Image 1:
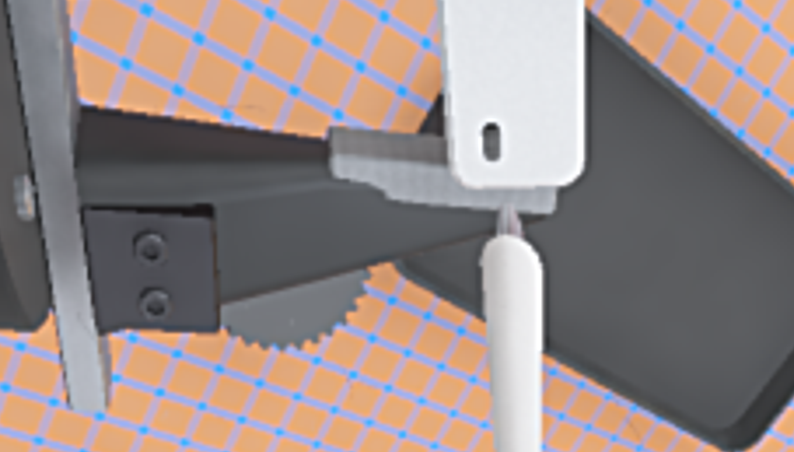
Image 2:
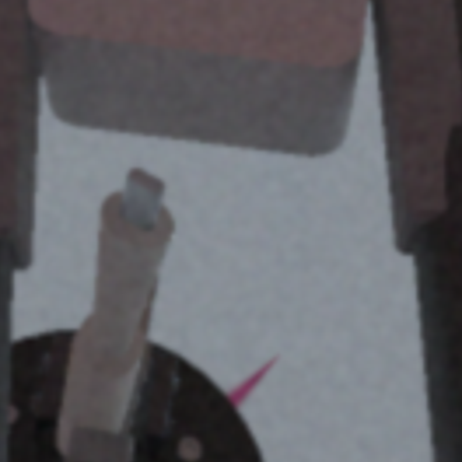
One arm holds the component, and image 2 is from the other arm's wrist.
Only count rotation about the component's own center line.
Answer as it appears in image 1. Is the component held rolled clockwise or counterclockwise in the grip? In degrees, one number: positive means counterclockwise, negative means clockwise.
18
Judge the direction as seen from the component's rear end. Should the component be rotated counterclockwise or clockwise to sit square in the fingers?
Clockwise
